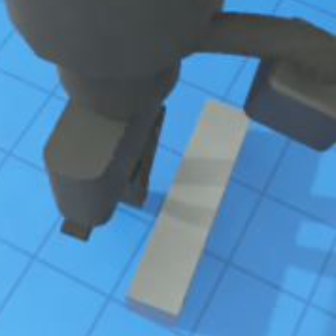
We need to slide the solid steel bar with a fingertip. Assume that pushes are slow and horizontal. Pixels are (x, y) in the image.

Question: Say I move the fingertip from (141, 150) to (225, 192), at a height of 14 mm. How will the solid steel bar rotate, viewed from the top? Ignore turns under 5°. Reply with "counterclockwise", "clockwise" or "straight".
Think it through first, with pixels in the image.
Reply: In the image, it goes mostly right.
The center of mass is at (191, 208).
The push's line passes above the center of mass.
Pushing right, above the center of mass, turns it clockwise.
Answer: clockwise
